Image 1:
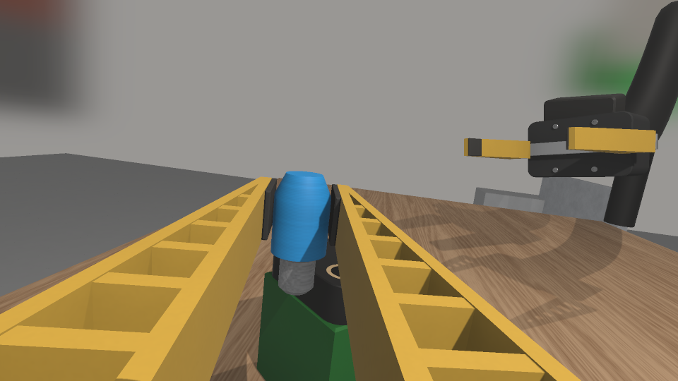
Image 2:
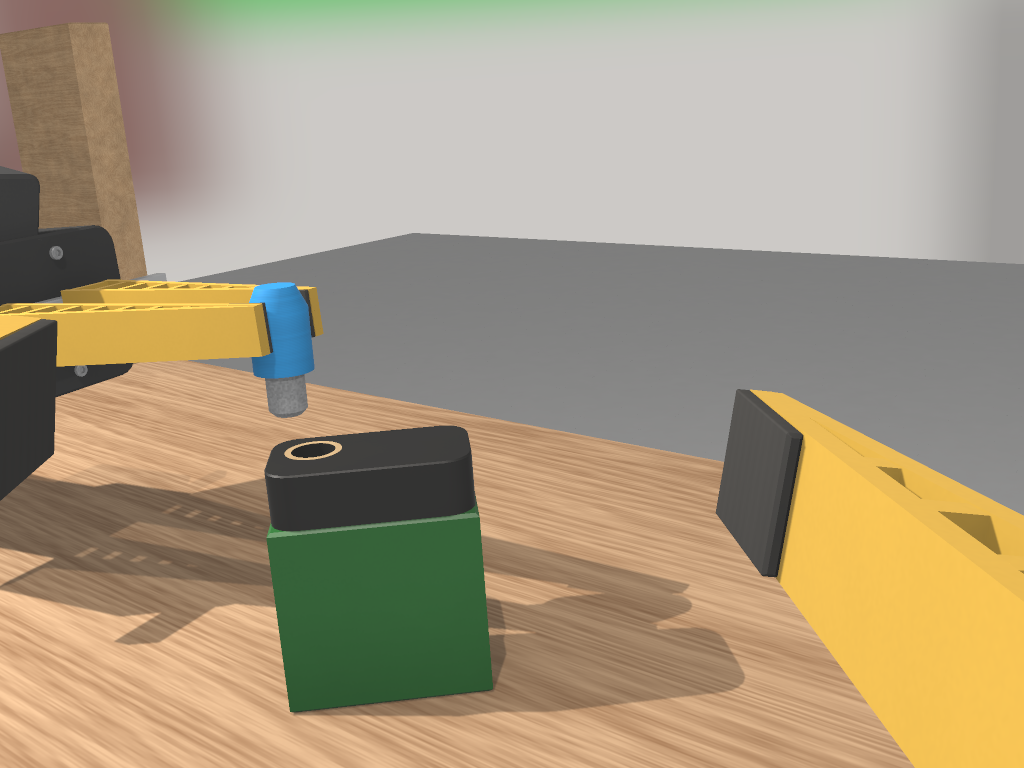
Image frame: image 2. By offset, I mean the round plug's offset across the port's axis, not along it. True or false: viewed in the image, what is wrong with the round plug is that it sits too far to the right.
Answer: False

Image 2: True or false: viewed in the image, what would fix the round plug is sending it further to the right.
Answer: True

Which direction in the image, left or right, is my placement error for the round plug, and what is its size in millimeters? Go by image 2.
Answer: Left, 5.8 mm

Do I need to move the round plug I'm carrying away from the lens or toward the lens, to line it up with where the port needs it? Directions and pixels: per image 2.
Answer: I need to move it toward the lens.
